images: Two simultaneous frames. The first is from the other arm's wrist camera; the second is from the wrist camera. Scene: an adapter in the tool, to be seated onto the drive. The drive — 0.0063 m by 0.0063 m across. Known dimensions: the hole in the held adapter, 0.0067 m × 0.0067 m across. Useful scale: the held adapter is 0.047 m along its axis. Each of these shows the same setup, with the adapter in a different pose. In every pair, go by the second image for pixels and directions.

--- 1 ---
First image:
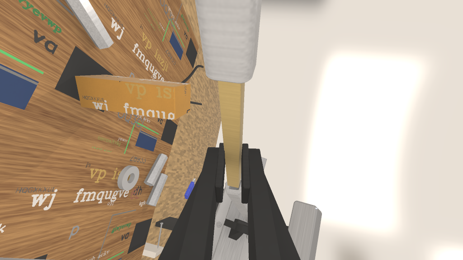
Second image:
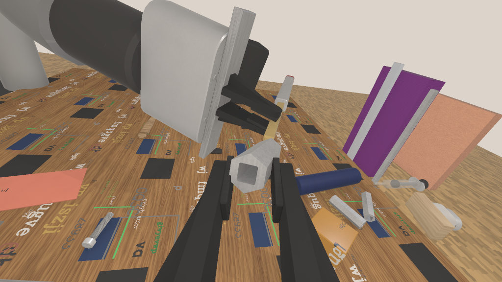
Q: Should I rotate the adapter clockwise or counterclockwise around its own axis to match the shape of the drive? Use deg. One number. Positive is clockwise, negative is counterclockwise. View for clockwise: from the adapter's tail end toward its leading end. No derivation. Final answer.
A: 4

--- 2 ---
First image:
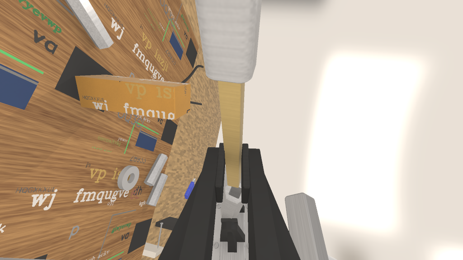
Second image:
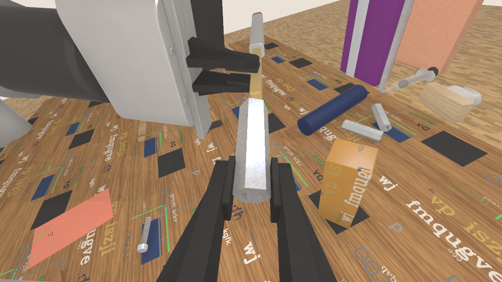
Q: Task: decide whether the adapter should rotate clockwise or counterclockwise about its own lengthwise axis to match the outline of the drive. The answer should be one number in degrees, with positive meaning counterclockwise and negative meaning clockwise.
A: -8
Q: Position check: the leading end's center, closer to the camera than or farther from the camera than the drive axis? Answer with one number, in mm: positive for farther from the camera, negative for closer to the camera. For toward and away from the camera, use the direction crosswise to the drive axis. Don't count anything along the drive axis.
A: -1

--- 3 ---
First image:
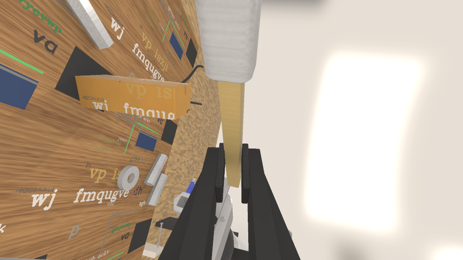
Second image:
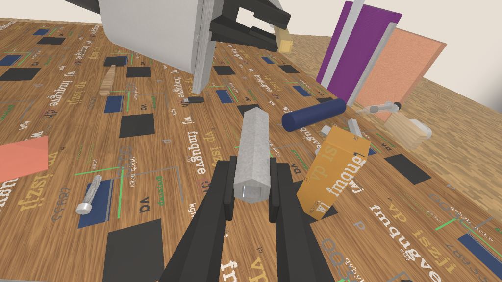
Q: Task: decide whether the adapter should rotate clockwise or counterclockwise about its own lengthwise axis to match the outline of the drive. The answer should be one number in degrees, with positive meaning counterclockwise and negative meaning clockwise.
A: -4
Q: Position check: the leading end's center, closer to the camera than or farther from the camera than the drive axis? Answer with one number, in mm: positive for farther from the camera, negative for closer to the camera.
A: 27

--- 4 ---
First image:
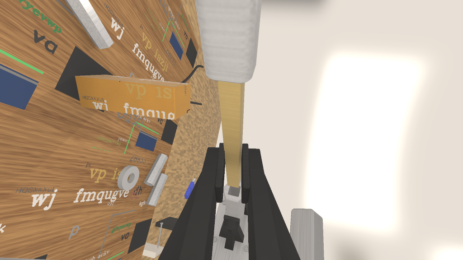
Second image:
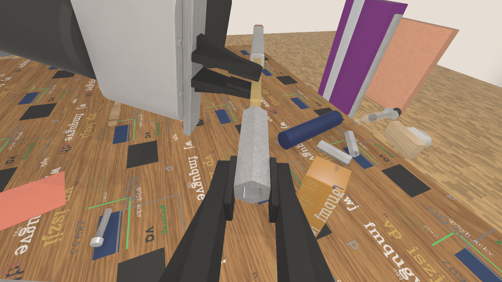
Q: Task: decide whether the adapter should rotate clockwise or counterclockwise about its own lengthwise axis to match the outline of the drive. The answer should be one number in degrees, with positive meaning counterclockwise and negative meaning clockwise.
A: 0
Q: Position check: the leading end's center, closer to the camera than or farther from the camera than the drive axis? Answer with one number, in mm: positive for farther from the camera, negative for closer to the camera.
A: 0

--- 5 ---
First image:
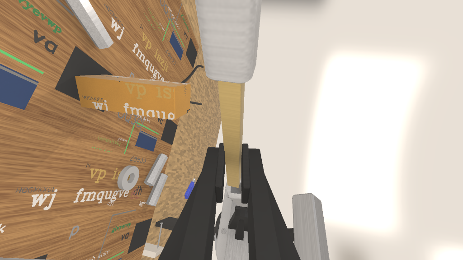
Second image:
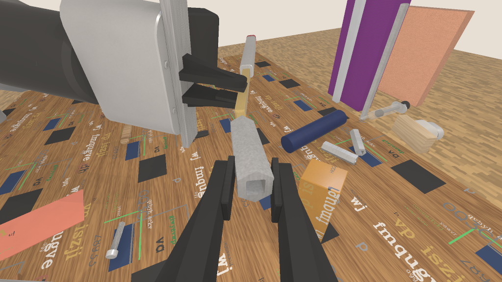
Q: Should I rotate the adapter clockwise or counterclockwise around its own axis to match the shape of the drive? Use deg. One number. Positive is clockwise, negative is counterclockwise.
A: -6
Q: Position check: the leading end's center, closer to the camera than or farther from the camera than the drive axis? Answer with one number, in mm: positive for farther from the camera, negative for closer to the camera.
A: -1

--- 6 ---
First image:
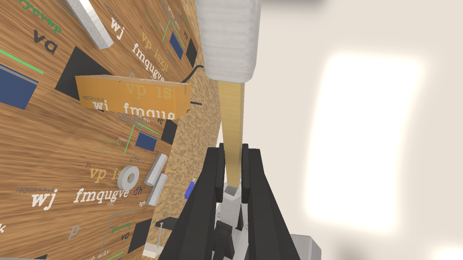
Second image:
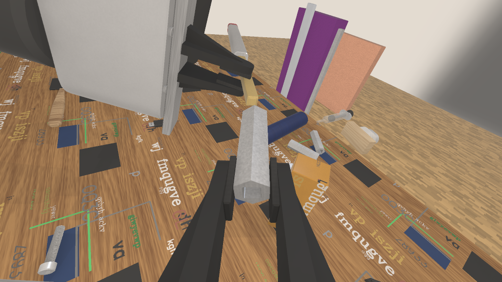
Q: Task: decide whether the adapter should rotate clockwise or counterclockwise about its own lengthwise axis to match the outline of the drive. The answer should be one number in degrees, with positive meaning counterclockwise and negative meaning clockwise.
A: -11
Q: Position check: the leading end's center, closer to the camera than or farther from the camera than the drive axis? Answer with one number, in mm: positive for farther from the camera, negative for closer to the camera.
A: 2
